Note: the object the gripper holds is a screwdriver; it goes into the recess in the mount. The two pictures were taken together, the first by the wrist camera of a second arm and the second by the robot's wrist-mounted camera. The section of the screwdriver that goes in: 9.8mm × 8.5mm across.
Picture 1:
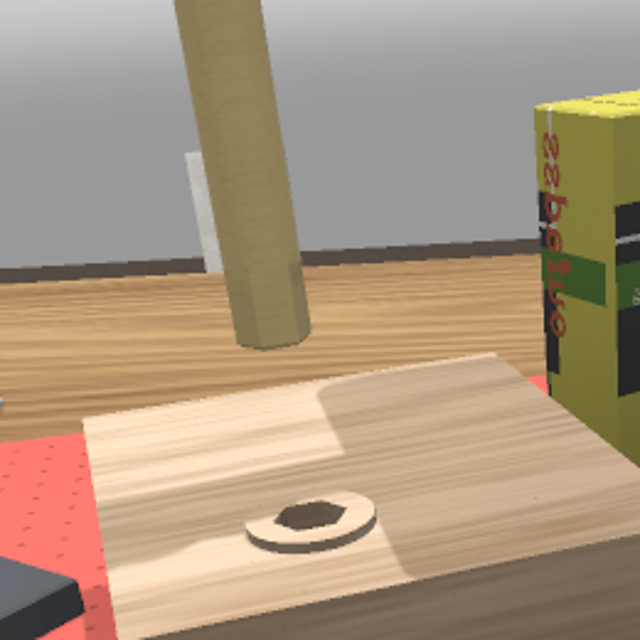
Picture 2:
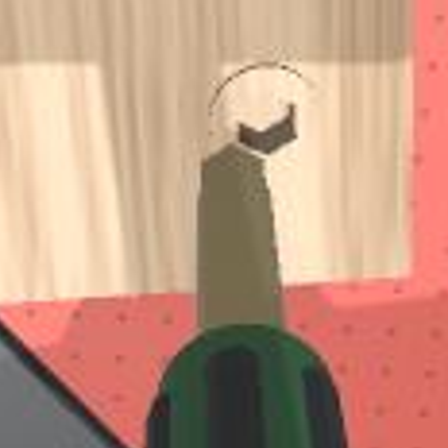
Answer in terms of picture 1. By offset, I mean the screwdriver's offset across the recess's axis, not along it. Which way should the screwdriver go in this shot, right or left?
It should go right.
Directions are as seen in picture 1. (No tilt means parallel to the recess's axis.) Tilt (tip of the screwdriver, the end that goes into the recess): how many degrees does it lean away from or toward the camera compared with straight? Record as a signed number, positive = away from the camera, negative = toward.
-3°
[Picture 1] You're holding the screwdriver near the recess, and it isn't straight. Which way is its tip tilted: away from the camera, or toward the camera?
toward
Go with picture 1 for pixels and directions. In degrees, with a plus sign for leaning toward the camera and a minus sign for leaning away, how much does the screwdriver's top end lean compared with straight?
-3°
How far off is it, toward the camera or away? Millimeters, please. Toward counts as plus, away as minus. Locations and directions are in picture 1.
-6.5 mm
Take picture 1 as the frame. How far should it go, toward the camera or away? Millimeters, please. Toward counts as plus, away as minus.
+6.5 mm
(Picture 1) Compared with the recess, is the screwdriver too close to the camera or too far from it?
Too far
